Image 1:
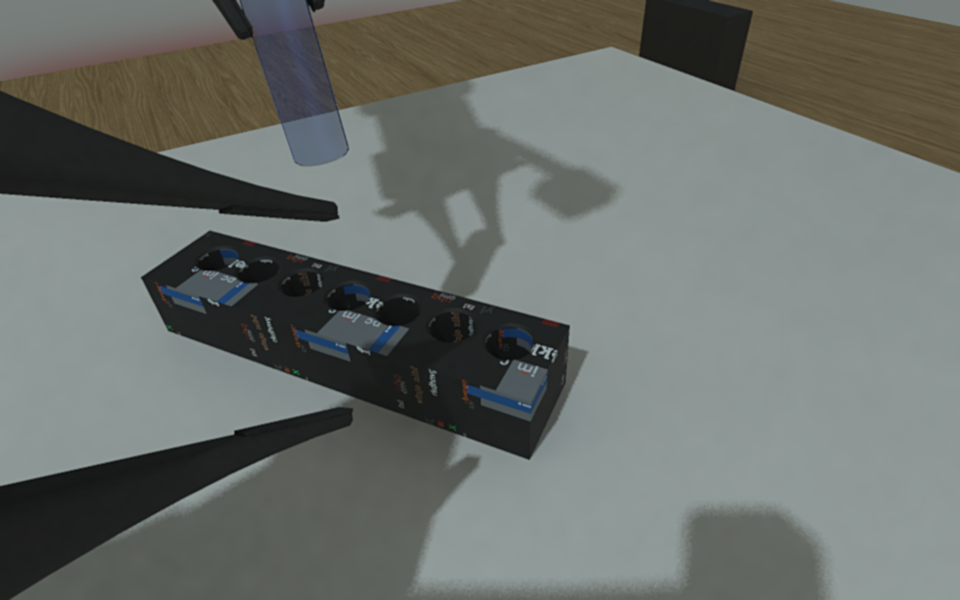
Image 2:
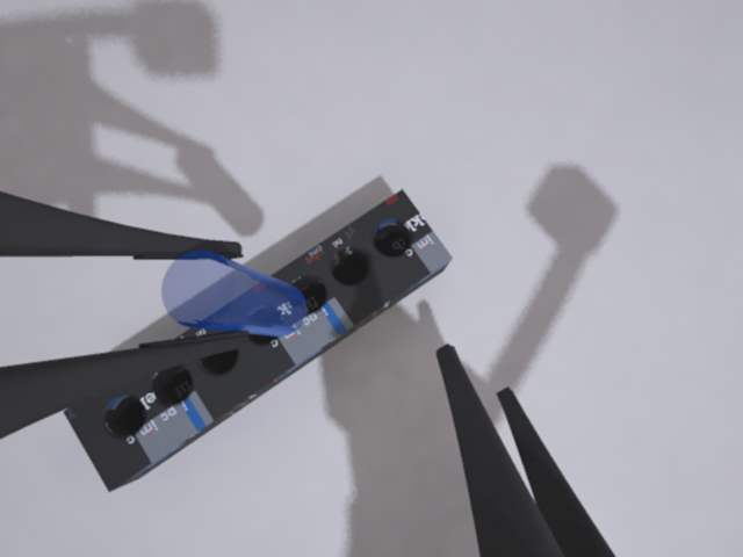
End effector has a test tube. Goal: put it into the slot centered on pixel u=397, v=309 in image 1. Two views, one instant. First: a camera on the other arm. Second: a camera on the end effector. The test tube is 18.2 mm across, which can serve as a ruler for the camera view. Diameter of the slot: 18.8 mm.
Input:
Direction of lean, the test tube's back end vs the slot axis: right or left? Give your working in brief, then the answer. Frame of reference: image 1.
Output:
Tip at (322, 157)
30 mm back along its center line: (292, 61)
If it were straight, that would be at (301, 63)
The difference has a component of 8.8 px left
At about 3.44 px/mm, that's 8.8 / 3.44 = 2.6 mm
Its back end leans asin(2.6 / 30) = 5° that way, so its tip points right
Final answer: Left
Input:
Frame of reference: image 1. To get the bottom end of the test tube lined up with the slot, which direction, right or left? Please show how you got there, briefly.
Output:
Tip at (322, 157), slot at (397, 309)
Gap along the axis ≈ 73.0 mm
Pushed straight in, it lands at (360, 323)
Its miss has a component of 39.4 px left
Scale that way ≈ 2.46 px/mm
Offset = 39.4 / 2.46 = 16.0 mm
Final answer: Right
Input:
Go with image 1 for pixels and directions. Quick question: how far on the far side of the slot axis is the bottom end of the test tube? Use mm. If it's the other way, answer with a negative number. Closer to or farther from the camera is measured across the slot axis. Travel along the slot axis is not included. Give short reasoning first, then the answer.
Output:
Tip at (322, 157), slot at (397, 309)
Gap along the axis ≈ 73.0 mm
Pushed straight in, it lands at (360, 323)
Its miss has a component of 6.8 px towards the camera
Scale that way ≈ 1.54 px/mm
Offset = 6.8 / 1.54 = 4.4 mm
Final answer: -4.4
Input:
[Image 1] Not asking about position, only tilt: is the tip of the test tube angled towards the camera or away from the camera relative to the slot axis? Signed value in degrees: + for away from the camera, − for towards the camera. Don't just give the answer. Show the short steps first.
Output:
Tip at (322, 157)
30 mm back along its center line: (292, 61)
If it were straight, that would be at (301, 63)
The difference has a component of 4.3 px away from the camera
At about 0.99 px/mm, that's 4.3 / 0.99 = 4.3 mm
Its back end leans asin(4.3 / 30) = 8° that way, so its tip points towards the camera
Final answer: -8
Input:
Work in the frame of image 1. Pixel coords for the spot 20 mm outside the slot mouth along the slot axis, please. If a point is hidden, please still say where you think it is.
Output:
(391, 270)
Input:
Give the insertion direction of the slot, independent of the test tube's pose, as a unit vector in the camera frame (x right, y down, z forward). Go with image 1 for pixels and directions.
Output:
[0.04, 0.77, 0.63]
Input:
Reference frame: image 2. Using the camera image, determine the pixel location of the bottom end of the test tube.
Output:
(281, 309)
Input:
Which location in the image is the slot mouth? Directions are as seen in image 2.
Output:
(306, 294)
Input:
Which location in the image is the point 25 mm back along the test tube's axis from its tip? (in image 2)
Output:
(255, 303)
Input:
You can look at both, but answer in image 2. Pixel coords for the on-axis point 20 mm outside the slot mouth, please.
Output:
(301, 287)
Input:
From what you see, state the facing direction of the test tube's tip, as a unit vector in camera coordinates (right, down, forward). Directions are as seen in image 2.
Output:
[0.16, 0.13, 0.98]
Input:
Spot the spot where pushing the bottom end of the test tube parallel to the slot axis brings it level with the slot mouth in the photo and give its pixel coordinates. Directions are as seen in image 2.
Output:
(305, 328)
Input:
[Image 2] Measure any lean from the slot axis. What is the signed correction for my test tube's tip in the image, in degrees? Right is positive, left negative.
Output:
-9°
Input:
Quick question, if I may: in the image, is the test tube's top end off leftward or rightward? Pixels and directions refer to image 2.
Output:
It is off 9° leftward.
